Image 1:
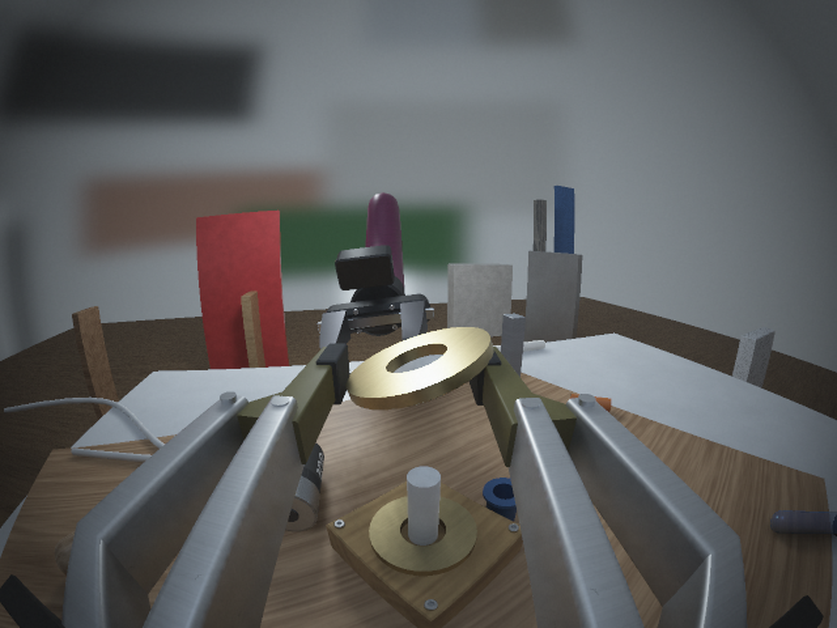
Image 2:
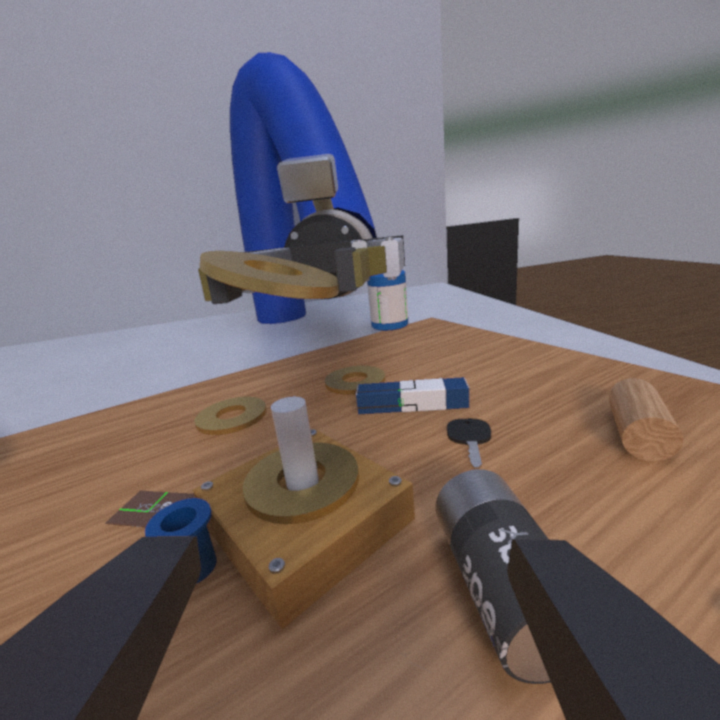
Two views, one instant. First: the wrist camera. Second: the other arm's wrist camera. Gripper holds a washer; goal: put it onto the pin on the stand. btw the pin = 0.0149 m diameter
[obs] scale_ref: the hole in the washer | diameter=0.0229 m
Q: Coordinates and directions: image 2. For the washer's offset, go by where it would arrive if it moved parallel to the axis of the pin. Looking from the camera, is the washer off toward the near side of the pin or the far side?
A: Far side
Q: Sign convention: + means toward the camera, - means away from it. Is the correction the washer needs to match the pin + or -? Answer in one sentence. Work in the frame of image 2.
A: The correction is +.
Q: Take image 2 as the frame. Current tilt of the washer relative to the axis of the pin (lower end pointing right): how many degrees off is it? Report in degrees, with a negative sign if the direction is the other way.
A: -18
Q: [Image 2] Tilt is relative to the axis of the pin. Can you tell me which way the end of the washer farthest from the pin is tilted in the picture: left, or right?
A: Right
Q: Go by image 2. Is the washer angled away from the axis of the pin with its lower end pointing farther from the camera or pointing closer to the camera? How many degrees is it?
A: farther, 5°
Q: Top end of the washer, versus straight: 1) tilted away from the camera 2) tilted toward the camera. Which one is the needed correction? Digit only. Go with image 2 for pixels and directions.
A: 1
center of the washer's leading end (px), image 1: [420, 368]
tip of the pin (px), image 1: [423, 476]
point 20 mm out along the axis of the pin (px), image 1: [424, 439]
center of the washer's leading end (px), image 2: [272, 278]
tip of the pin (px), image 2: [288, 404]
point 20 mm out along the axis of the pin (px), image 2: [280, 361]
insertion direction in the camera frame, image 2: [0.10, 0.93, 0.35]
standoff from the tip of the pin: 53.4 mm
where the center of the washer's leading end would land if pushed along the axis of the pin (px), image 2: [293, 399]
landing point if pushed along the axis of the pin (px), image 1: [420, 483]
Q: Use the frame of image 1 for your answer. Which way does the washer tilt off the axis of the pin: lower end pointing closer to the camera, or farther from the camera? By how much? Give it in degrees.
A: farther, 1°
